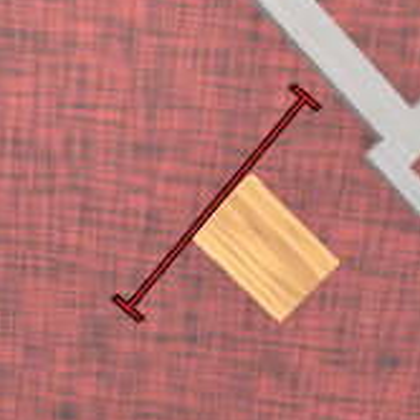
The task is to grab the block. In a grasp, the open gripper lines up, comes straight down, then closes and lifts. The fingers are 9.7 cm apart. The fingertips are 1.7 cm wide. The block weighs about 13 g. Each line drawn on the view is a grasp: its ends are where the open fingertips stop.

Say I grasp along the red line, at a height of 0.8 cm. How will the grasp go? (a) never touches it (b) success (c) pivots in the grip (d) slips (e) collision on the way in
b
